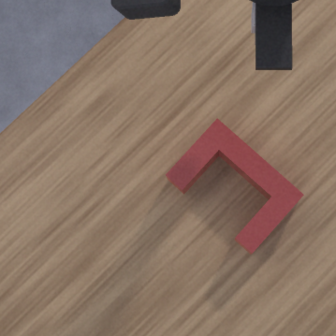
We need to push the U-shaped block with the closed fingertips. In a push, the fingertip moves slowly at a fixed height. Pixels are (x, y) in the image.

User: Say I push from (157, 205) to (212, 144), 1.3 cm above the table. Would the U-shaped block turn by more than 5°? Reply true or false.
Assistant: true
